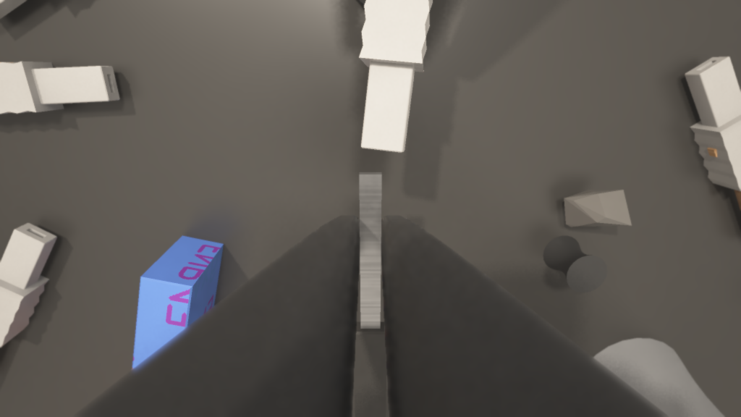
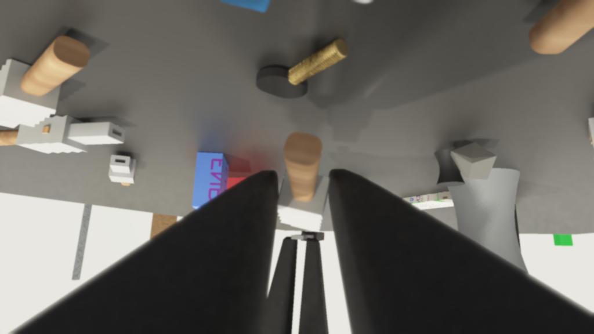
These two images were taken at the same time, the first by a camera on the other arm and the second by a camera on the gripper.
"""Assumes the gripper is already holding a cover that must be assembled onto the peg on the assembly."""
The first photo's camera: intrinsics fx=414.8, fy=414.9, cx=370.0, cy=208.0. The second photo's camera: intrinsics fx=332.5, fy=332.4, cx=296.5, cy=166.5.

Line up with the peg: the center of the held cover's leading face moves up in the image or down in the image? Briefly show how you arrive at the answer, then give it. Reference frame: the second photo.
Leading end at [304, 220], peg at [297, 237]
Gap along the axis ≈ 4.9 mm
Pushed straight on, it lands at [305, 221]
Its miss has a component of 16.2 px up in the image
Scale that way ≈ 1.97 px/mm
Offset = 16.2 / 1.97 = 8.2 mm
Answer: down
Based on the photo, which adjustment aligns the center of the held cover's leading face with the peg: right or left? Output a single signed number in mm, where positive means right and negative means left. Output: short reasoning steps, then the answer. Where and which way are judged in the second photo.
Leading end at [304, 220], peg at [297, 237]
Gap along the axis ≈ 4.9 mm
Pushed straight on, it lands at [305, 221]
Its miss has a component of 8.3 px right
Scale that way ≈ 1.91 px/mm
Offset = 8.3 / 1.91 = 4.3 mm
Answer: -4.3
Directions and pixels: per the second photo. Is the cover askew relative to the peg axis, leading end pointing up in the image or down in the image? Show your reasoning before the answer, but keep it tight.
Leading end at [304, 220]
50 mm back along its center line: [303, 193]
If it were straight, that would be at [286, 215]
The difference has a component of 21.7 px up in the image
At about 2.78 px/mm, that's 21.7 / 2.78 = 7.8 mm
Its rear end leans asin(7.8 / 50) = 9° that way, so its leading end points down in the image
Answer: down
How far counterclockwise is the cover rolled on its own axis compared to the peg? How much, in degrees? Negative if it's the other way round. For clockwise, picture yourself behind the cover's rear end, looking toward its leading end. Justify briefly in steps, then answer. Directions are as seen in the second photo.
Across its leading end, its midline runs from [292, 217] to [316, 223]
Matched to the peg, that would run from [292, 219] to [316, 221]
So it's rolled about 9° clockwise
Answer: -9
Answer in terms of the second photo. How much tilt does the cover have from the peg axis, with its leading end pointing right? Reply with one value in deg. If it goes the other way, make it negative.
-7
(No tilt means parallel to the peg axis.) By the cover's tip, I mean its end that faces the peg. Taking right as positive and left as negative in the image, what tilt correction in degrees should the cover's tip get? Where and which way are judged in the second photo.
7°
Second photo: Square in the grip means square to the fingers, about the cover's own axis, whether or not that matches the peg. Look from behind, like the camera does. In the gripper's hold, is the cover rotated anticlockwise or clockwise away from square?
It's rotated clockwise by 15 degrees.
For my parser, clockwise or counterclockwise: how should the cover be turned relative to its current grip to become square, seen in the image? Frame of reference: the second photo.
counterclockwise
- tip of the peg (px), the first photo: [370, 173]
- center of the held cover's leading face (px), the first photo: [383, 149]
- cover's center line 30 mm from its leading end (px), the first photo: [395, 43]
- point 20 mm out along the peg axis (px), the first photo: [370, 100]
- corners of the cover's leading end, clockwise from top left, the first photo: [360, 147], [364, 147], [404, 151], [402, 152]
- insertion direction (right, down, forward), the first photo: [0.00, 0.94, 0.34]
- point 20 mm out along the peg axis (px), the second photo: [290, 237]
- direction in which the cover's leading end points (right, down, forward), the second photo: [0.02, 0.35, 0.94]
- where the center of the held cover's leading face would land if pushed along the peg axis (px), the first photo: [382, 165]
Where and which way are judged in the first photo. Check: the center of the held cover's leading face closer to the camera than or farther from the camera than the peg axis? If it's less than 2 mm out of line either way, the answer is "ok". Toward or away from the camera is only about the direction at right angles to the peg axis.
farther
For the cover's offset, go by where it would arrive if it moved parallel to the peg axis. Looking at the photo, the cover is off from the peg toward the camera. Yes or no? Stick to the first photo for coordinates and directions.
No
